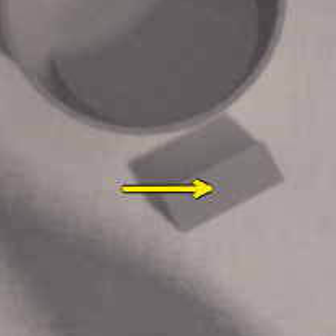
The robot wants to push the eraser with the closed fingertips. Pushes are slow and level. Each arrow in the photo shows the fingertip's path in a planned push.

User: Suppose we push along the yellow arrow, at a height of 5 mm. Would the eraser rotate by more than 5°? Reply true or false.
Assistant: true
